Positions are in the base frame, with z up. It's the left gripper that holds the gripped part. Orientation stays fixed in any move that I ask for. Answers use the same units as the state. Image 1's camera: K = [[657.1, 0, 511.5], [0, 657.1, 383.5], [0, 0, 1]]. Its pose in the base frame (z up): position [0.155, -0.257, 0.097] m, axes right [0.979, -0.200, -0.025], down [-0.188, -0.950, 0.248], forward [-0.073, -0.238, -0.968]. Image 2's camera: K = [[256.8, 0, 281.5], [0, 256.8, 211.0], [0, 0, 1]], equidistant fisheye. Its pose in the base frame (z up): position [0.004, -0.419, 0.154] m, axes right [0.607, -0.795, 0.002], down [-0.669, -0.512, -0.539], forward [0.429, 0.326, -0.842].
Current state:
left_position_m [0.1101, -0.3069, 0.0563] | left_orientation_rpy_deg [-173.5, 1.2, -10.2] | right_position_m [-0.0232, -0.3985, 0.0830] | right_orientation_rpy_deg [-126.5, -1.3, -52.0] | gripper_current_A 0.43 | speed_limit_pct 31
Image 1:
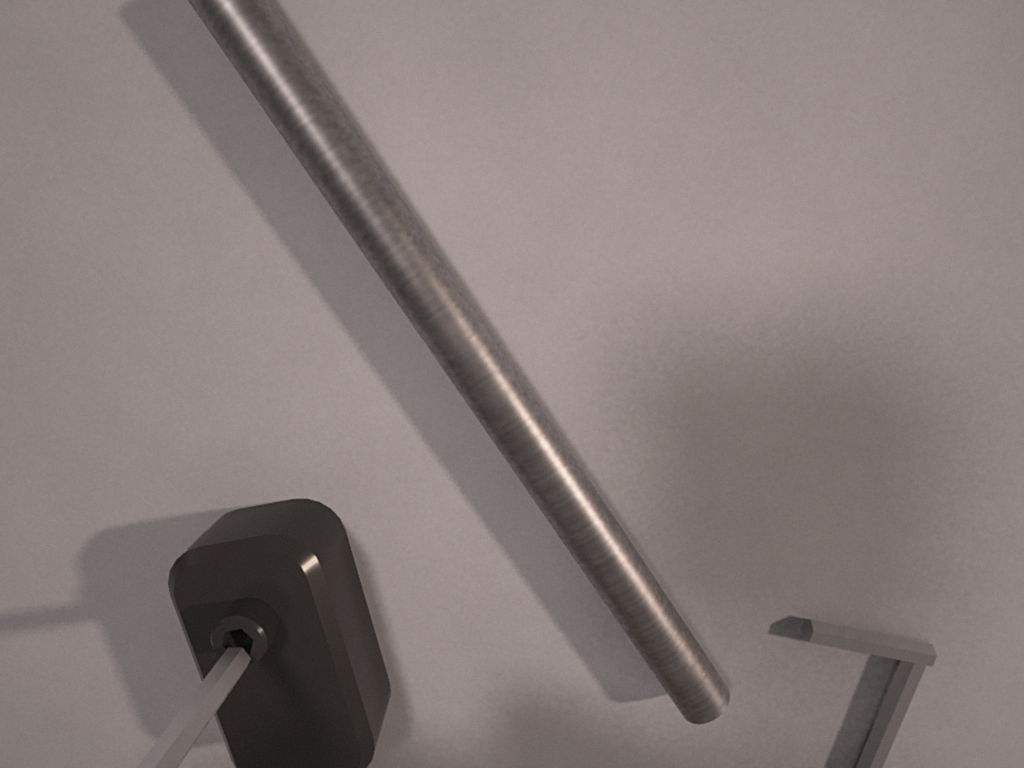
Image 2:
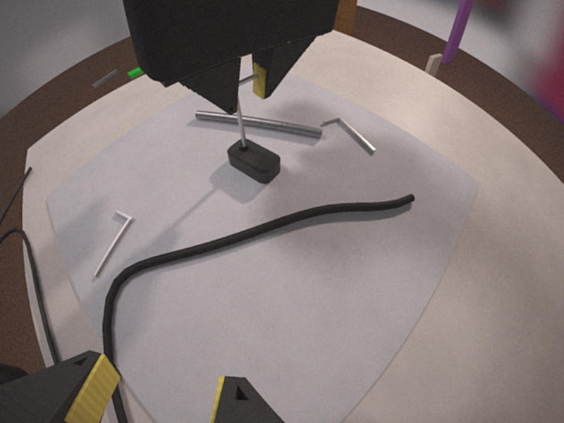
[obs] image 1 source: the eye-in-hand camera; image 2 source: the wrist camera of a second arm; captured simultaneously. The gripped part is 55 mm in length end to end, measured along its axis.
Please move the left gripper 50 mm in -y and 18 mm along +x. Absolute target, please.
[0.1281, -0.3569, 0.0563]
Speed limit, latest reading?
31%
